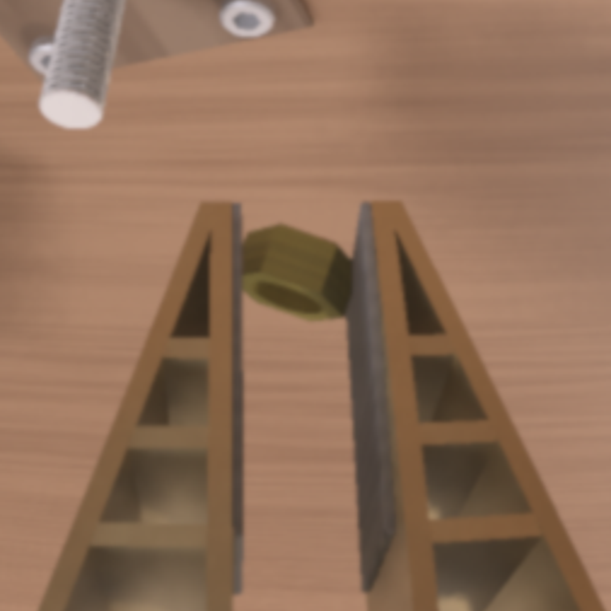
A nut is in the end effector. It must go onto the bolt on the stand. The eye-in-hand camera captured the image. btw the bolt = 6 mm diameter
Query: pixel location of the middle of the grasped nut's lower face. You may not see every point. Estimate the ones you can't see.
(304, 248)
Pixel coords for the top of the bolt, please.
(70, 111)
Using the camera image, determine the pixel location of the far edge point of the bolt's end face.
(70, 129)
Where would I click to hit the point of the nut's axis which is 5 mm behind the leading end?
(286, 297)
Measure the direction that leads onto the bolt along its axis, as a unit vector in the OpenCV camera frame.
[0.09, -0.76, 0.64]
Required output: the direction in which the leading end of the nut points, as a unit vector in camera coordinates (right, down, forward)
[0.35, -0.81, 0.47]
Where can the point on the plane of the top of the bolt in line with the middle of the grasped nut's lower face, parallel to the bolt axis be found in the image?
(309, 184)
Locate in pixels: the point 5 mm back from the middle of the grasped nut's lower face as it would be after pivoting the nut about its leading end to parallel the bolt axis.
(301, 296)
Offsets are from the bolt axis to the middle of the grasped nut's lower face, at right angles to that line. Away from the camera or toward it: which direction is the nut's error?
Away from the camera.
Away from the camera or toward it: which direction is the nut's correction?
Toward the camera.
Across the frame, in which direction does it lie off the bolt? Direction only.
right
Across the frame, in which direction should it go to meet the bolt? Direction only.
left
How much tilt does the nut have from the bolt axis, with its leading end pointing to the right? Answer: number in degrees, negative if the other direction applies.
+14
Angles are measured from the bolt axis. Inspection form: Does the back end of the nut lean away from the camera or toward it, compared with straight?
The back end leans 11° away from the camera.
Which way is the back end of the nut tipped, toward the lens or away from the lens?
Away from the lens
